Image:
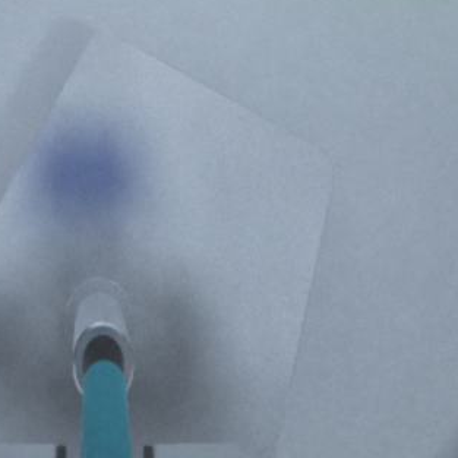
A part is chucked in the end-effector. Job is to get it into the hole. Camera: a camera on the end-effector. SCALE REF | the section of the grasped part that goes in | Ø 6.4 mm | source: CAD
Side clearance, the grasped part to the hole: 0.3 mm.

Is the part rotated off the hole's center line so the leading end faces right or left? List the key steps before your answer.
Leading end at (104, 387)
10 mm back along its center line: (105, 454)
If it were straight, that would be at (108, 427)
The difference has a component of 4.6 px left
At about 8.1 px/mm, that's 4.6 / 8.1 = 0.6 mm
Its tail end leans asin(0.6 / 10) = 3° that way, so its leading end points right
Answer: right
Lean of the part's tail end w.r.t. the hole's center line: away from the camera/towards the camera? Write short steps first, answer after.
Leading end at (104, 387)
10 mm back along its center line: (105, 454)
If it were straight, that would be at (108, 427)
The difference has a component of 28.5 px away from the camera
At about 12.03 px/mm, that's 28.5 / 12.03 = 2.4 mm
Its tail end leans asin(2.4 / 10) = 14° that way, so its leading end points towards the camera
Answer: away
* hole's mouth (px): (103, 363)
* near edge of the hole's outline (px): (100, 334)
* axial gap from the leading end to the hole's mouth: 8.2 mm
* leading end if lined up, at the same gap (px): (105, 388)
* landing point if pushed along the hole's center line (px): (102, 362)
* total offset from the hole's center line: 0.2 mm
